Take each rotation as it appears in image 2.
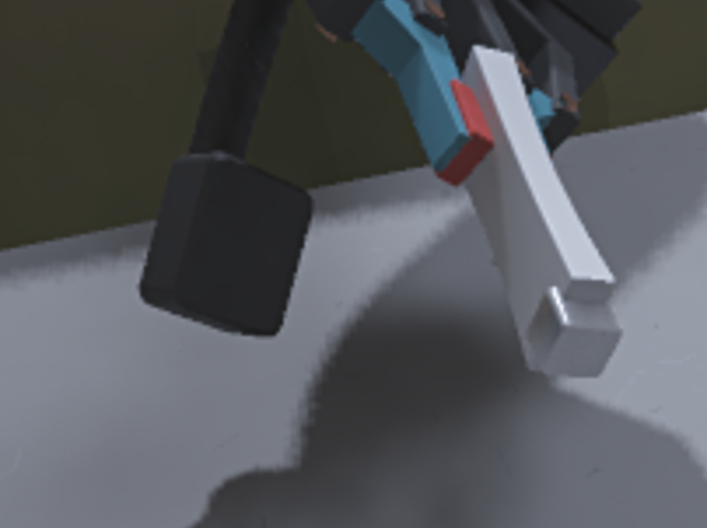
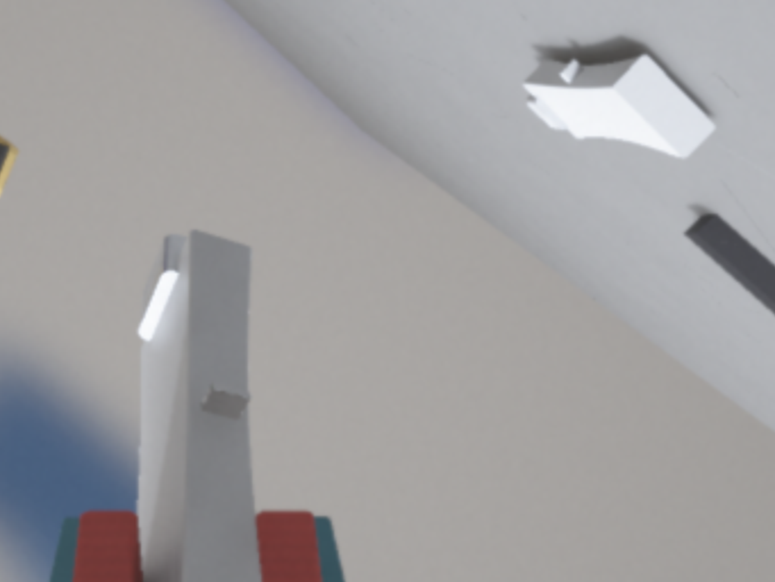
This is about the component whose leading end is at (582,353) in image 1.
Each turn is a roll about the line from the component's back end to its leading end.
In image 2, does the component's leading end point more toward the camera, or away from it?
Away

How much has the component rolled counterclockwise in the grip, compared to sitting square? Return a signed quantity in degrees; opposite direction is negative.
-20

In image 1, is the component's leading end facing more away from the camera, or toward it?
Toward
